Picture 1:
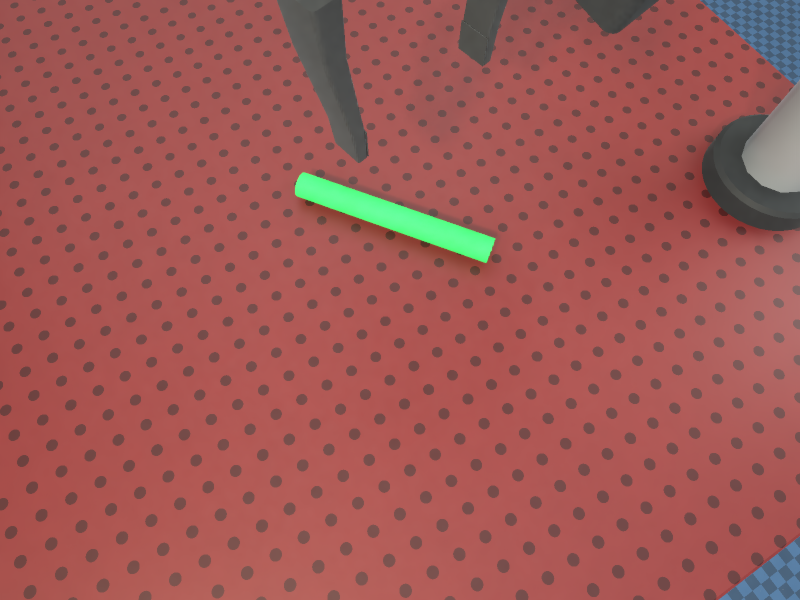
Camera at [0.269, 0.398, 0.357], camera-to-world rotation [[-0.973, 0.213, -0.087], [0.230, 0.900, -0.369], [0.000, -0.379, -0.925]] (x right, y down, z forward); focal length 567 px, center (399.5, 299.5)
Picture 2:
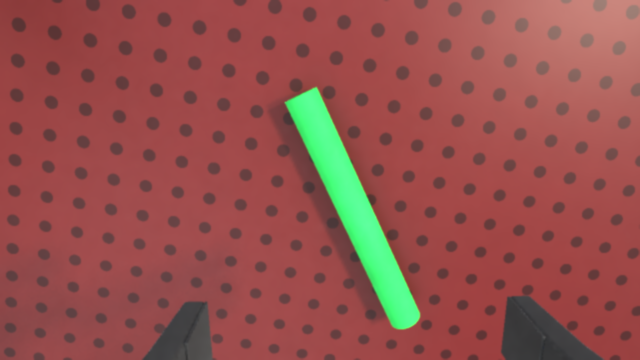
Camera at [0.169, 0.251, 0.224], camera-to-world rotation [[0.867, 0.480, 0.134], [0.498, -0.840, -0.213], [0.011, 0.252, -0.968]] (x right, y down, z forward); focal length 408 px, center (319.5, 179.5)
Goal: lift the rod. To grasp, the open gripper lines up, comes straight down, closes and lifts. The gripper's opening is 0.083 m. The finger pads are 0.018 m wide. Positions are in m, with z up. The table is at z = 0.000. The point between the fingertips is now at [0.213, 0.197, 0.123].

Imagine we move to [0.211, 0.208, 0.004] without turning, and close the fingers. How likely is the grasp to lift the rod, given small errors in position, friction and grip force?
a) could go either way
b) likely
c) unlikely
b
